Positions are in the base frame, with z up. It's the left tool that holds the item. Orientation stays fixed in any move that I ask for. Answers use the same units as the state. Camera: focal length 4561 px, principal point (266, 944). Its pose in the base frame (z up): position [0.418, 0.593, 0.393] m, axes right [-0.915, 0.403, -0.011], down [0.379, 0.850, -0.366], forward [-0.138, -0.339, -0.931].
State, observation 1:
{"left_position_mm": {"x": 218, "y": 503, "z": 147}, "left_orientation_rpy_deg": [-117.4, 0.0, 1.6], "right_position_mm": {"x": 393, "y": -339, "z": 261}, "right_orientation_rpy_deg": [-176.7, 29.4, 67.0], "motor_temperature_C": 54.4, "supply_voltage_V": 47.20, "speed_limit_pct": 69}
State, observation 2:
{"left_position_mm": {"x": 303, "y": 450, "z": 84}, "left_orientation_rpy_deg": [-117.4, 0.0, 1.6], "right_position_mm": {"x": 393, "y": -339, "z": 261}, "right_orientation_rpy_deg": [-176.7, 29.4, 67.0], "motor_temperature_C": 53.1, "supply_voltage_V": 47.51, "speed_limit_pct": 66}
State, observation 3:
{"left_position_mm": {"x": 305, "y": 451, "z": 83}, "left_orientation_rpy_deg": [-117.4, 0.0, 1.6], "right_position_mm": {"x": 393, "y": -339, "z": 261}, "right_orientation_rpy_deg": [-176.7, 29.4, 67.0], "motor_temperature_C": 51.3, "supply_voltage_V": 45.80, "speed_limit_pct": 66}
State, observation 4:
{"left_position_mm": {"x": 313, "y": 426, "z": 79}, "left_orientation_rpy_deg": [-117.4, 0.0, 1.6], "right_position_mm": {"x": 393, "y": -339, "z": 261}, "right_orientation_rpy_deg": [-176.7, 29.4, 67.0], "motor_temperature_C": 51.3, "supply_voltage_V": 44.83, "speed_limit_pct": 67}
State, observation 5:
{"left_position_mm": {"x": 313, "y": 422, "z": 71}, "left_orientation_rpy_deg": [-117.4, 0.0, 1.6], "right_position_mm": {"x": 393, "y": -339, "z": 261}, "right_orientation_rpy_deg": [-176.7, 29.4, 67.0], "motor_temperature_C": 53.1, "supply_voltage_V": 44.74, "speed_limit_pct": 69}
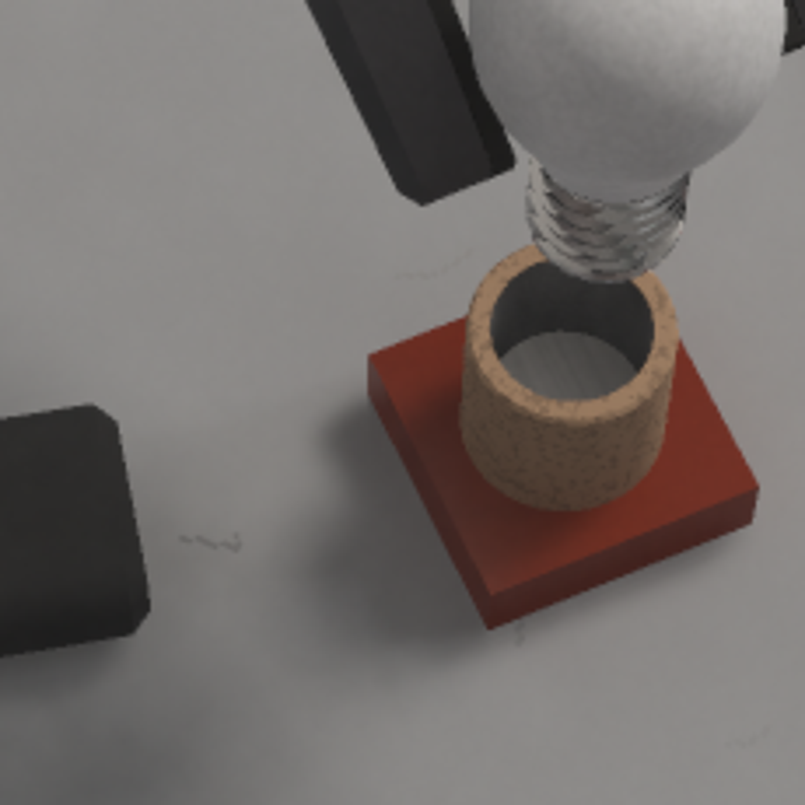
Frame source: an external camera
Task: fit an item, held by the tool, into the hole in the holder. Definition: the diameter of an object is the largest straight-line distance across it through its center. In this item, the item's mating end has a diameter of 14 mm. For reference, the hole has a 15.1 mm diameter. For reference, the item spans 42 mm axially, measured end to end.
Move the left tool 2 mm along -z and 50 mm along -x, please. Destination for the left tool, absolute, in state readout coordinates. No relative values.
{"x": 263, "y": 422, "z": 69}
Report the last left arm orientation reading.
[-117.4, 0.0, 1.6]
